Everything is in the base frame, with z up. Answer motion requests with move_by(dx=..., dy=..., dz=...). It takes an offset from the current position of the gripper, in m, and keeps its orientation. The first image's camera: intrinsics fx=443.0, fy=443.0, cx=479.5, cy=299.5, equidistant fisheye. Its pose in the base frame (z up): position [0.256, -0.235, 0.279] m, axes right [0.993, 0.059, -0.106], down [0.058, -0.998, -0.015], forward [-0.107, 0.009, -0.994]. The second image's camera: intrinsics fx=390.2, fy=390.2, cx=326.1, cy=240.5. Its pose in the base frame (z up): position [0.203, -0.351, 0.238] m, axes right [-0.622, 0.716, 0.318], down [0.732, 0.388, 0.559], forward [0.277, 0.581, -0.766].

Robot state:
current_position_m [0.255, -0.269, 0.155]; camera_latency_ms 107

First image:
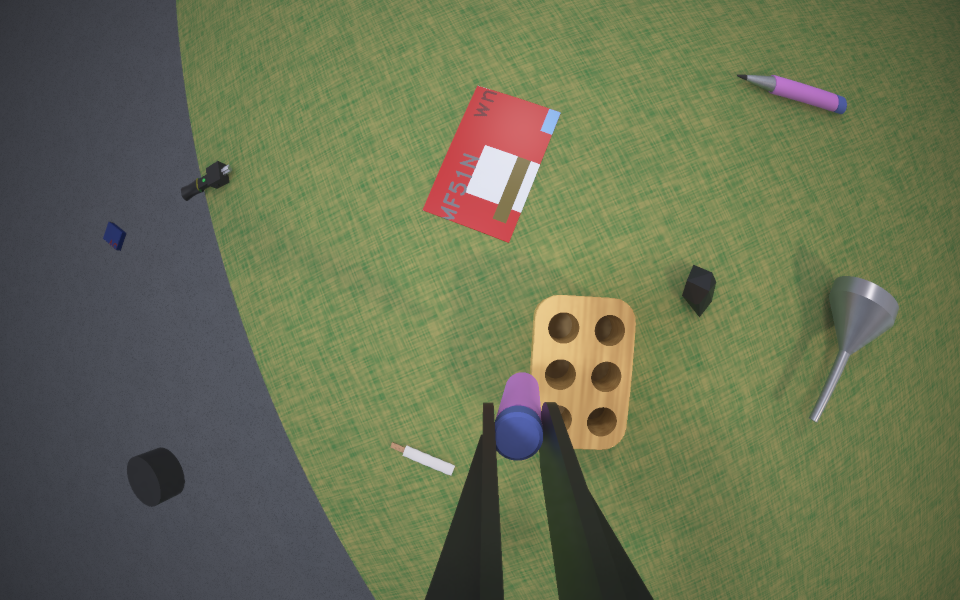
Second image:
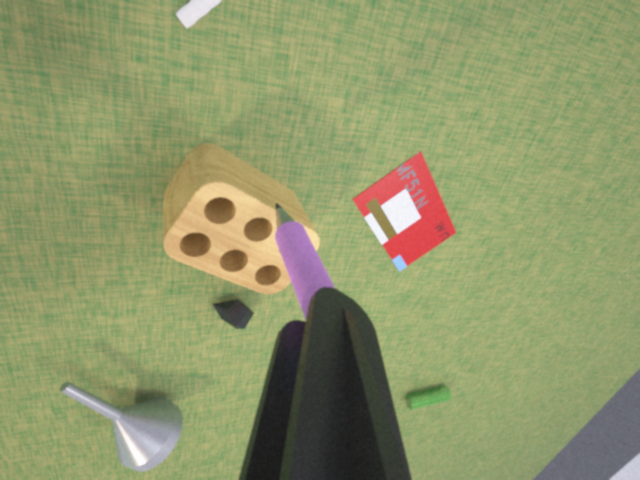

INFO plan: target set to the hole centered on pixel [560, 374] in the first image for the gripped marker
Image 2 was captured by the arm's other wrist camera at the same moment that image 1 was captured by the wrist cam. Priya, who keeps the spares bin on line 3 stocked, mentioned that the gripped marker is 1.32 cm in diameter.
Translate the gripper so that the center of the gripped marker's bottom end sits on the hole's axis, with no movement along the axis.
move_by(dx=0.017, dy=0.002, dz=0.000)
